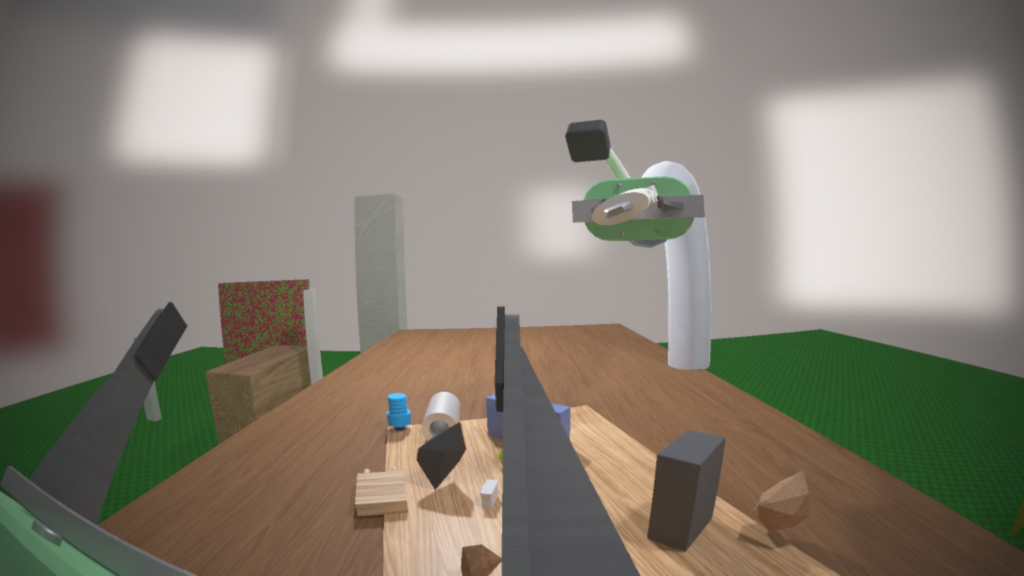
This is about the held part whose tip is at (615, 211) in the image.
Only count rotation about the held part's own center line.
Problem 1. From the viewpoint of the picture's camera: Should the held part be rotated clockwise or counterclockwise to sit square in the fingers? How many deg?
clockwise, 18°
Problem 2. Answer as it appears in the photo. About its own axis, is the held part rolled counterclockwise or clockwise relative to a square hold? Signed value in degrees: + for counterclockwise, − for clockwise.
18
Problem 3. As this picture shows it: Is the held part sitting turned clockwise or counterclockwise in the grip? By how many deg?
counterclockwise, 18°
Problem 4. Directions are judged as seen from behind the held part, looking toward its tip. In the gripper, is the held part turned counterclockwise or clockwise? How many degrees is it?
clockwise, 18°
